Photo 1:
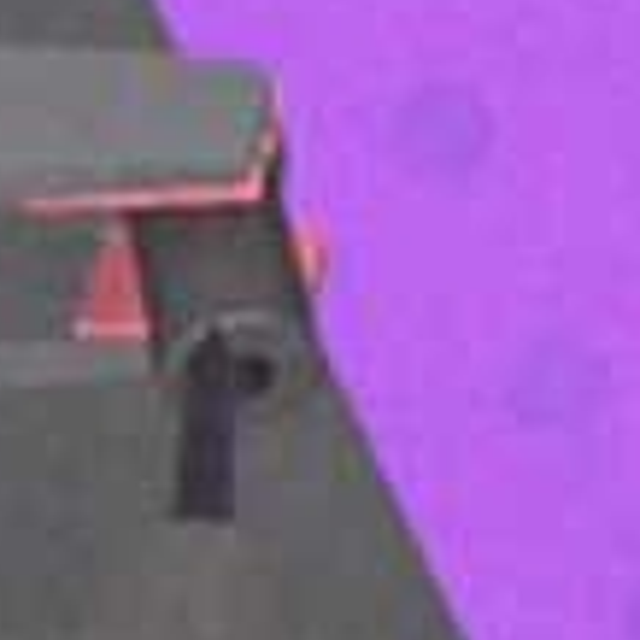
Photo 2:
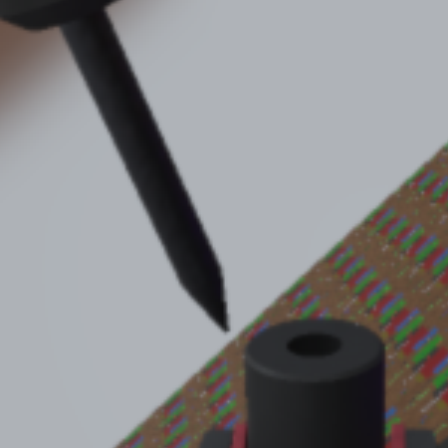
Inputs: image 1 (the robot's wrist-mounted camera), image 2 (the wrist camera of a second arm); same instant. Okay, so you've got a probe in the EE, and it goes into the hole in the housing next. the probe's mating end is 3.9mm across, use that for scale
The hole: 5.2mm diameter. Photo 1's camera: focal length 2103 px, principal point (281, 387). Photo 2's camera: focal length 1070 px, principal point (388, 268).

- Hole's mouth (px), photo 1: (242, 378)
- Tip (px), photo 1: (215, 326)
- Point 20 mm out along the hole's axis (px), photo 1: (288, 584)
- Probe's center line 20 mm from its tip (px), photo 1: (204, 480)
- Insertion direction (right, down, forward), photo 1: [-0.17, -0.73, 0.66]
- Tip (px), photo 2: (226, 331)
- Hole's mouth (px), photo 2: (314, 345)
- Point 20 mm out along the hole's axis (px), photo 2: (309, 134)
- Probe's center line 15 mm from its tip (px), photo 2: (161, 188)
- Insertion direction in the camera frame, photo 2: [0.00, 0.93, 0.37]
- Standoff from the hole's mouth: 2 mm
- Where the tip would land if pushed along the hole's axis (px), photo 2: (227, 346)
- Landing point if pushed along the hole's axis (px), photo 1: (212, 311)

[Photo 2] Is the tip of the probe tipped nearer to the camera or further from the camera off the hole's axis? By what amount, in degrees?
Further, 4.2°

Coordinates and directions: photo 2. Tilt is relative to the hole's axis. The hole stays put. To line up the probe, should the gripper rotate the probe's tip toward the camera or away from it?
Rotate the tip 4.2° toward the camera.

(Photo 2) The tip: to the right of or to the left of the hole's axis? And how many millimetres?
Left, 8 mm

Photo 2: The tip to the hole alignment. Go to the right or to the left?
Right

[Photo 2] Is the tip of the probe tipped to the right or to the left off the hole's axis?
Right

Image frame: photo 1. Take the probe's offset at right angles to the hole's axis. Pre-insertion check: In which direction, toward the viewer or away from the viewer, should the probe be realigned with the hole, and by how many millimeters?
Away from the viewer, 8 mm
